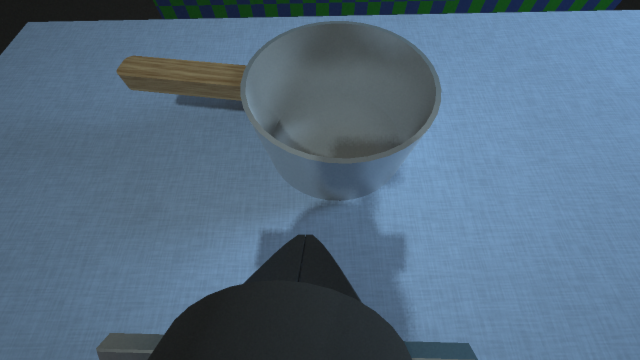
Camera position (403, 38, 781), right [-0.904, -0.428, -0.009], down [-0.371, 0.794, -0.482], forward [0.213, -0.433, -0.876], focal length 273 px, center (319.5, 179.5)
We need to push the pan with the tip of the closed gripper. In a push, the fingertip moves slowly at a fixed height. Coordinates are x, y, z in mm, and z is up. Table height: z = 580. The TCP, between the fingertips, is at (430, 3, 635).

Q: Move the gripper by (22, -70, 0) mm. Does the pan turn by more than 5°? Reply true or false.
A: false

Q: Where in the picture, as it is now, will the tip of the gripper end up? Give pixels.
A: (322, 133)

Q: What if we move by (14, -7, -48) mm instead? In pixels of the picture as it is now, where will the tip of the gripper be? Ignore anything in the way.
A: (297, 242)

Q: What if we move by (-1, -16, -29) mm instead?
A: (320, 231)

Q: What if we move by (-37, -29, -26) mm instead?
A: (379, 234)

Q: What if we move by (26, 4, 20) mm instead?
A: (253, 214)

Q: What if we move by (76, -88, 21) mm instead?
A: (262, 68)

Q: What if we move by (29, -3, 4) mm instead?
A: (261, 211)

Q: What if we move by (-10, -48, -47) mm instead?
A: (349, 207)
